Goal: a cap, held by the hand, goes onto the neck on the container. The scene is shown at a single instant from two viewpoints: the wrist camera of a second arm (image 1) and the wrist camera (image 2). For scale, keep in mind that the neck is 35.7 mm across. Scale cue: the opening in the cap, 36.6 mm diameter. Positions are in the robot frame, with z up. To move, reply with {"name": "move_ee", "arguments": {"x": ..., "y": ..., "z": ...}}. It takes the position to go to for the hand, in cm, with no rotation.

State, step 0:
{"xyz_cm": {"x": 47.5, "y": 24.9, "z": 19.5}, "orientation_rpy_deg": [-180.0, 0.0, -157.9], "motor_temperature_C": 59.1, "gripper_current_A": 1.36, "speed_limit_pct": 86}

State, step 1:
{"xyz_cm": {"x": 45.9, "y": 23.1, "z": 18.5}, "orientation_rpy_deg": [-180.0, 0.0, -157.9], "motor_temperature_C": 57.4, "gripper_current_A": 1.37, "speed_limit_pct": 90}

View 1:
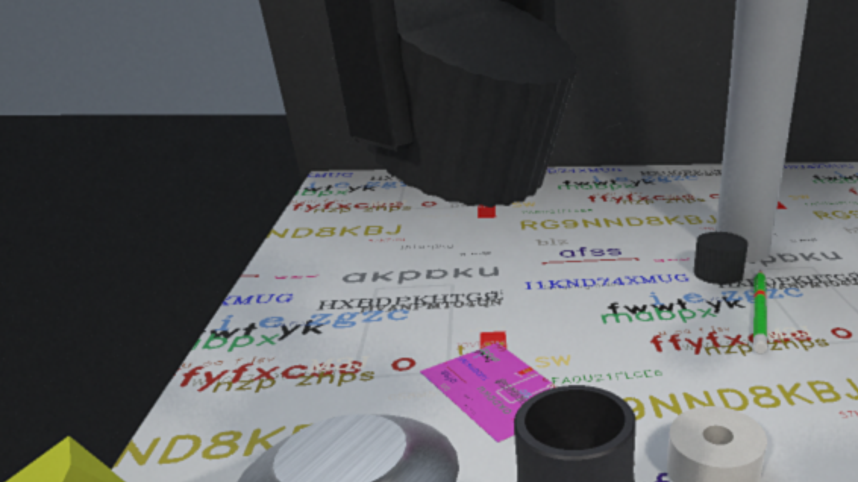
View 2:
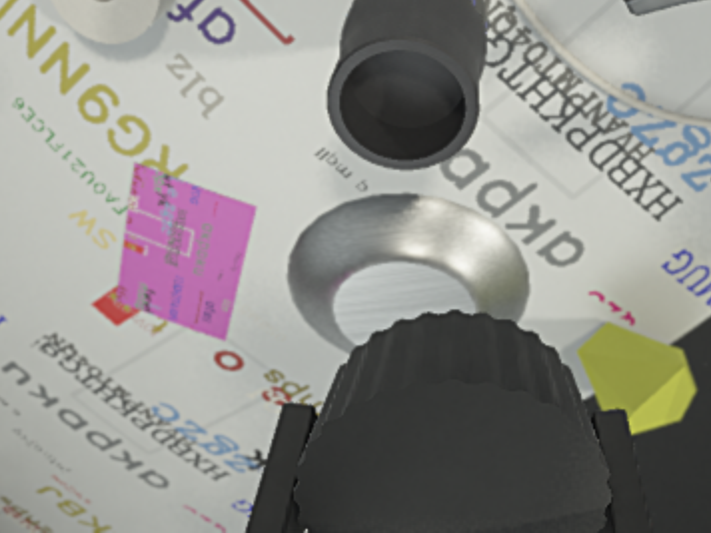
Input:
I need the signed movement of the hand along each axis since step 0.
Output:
{"x": -1.6, "y": -1.8, "z": -1.0}
